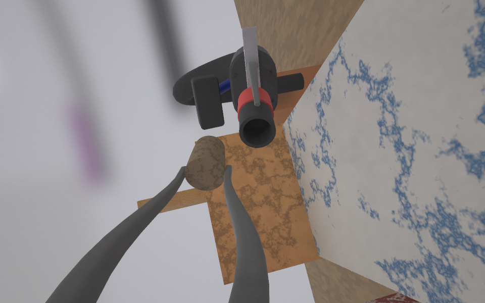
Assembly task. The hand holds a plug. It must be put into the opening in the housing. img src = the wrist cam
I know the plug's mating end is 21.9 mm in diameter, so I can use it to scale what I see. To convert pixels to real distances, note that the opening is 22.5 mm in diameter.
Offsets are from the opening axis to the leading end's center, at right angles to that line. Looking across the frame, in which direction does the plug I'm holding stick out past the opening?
To the left.
